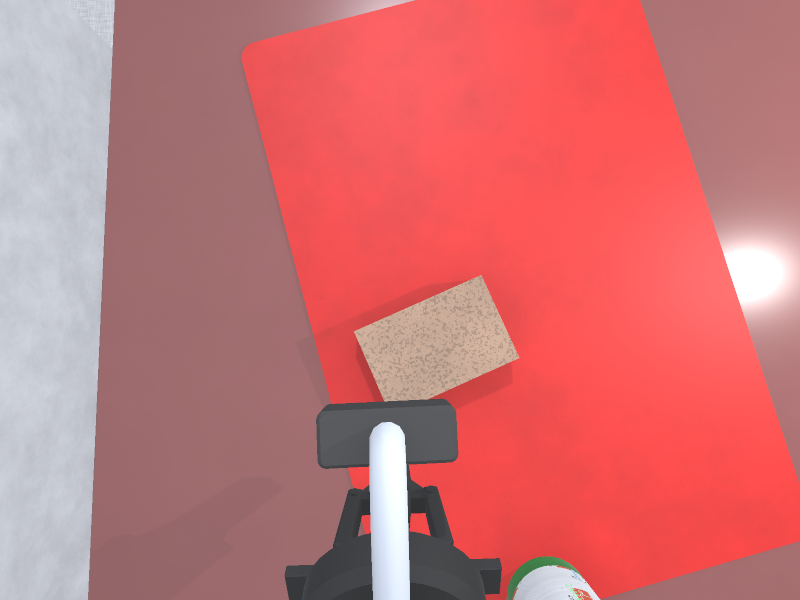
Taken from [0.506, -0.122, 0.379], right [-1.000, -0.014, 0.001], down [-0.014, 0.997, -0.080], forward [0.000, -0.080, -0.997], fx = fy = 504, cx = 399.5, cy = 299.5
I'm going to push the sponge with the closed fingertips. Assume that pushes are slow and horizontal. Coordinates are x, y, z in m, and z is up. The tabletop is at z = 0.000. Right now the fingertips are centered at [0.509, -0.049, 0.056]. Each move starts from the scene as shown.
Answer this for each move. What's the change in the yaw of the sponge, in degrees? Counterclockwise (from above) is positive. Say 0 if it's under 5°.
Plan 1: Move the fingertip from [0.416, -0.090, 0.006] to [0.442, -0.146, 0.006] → 34
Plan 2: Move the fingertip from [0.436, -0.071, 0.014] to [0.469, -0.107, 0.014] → 0
